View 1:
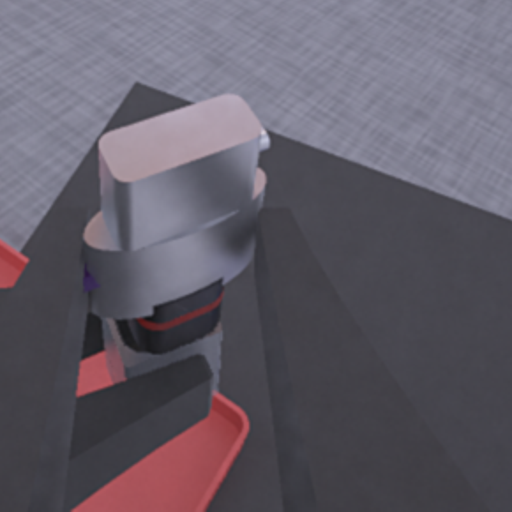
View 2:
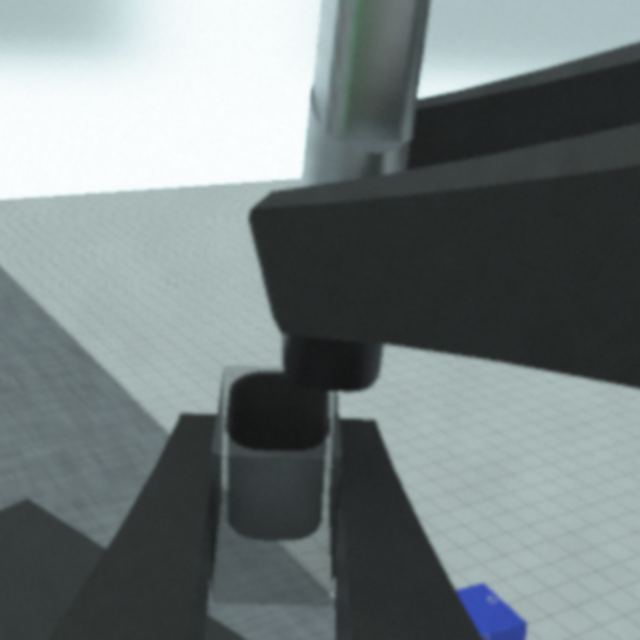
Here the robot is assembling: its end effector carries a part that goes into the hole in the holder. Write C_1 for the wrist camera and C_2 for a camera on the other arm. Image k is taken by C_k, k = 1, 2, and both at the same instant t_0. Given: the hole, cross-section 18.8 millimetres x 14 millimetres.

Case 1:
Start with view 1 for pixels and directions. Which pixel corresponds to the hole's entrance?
(160, 314)
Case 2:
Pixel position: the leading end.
(173, 317)
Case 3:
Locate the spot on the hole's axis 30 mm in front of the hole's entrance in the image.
(158, 225)
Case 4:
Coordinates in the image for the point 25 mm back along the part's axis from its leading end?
(176, 245)
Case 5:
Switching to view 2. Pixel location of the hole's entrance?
(278, 408)
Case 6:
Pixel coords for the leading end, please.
(328, 356)
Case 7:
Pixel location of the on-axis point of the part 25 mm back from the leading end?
(347, 194)
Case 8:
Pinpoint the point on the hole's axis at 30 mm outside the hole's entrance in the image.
(285, 219)
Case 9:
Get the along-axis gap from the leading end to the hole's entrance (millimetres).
8.8
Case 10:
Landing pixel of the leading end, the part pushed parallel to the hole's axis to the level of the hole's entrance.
(325, 409)
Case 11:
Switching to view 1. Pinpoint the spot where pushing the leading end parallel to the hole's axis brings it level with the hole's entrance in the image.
(173, 341)
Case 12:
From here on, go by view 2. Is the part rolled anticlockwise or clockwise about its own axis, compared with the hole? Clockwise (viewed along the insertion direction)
anticlockwise
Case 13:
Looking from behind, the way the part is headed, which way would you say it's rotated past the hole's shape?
Counterclockwise.
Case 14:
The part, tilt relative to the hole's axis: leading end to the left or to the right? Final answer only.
left
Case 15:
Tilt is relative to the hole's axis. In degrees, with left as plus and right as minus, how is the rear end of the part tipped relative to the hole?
-3°
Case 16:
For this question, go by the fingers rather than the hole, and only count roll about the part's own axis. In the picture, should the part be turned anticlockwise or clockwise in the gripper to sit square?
clockwise
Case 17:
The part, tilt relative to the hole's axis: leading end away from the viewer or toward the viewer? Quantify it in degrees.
0°
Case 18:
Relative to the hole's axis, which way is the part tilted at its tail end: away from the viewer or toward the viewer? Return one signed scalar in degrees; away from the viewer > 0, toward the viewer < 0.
0
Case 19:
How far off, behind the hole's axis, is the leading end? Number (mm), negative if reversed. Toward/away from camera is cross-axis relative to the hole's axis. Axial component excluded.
+0.5
